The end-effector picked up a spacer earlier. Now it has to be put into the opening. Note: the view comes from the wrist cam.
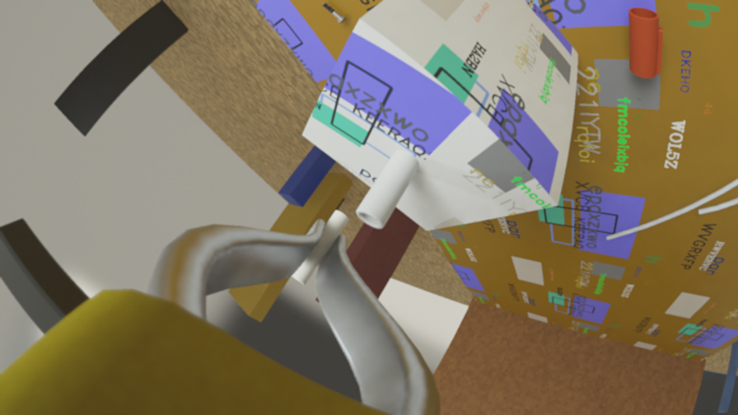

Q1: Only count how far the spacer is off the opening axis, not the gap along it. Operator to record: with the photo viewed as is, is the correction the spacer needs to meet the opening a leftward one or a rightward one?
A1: Rightward

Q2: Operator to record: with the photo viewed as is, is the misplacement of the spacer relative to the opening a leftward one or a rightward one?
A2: Leftward

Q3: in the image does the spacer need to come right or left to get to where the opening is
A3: right

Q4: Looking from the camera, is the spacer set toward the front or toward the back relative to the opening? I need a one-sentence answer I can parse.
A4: It is set toward the back.
